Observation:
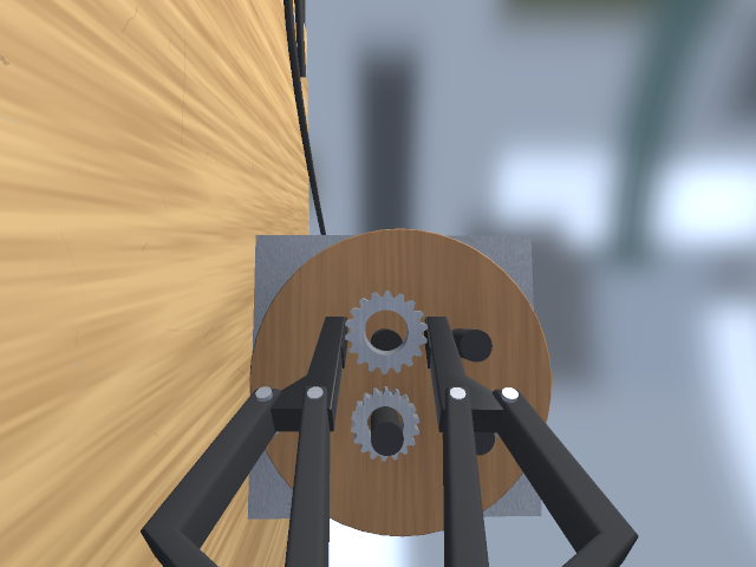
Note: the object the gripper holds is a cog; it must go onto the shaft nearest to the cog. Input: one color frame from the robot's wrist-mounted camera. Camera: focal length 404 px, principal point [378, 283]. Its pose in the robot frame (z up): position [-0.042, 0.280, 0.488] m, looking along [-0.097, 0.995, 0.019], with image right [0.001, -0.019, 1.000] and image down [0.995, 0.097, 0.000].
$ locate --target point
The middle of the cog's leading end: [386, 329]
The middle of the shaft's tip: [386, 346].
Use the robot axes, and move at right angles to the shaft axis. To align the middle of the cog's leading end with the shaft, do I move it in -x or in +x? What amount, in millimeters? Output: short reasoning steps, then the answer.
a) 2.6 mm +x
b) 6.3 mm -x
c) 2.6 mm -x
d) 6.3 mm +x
Move right ≈ 0.4 mm, along [0.00, 0.00, 1.00]
Move down in the image ≈ 6.3 mm, along [1.00, 0.00, 0.00]
x: 0.4 × 0.0 + 6.3 × 1.0 = 6.3 mm
So: d
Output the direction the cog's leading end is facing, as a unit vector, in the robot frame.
[-0.07, 1.00, 0.04]
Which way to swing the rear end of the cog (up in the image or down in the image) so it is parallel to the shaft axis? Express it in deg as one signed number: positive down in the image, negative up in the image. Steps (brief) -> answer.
Leading end at [386, 329]
10 mm back along its center line: [386, 332]
If it were straight, that would be at [387, 330]
The difference has a component of 1.9 px down in the image
At about 2.78 px/mm, that's 1.9 / 2.78 = 0.7 mm
Its rear end leans asin(0.7 / 10) = 4° that way, so its leading end points up in the image
So: -4
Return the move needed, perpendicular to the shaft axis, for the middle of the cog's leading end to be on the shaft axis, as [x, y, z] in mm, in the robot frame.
[6.3, 0.0, 0.4]
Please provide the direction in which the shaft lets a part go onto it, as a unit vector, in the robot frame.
[0.00, 1.00, 0.00]
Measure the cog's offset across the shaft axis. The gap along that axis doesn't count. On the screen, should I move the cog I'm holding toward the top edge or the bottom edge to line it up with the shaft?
bottom
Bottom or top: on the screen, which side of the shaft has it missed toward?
top
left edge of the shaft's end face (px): [370, 346]
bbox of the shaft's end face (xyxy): [370, 329, 403, 362]
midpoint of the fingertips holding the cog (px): [386, 327]
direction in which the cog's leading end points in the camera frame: [0.02, 0.03, 1.00]
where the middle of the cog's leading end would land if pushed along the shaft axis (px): [385, 329]
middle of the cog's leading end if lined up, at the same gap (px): [387, 346]
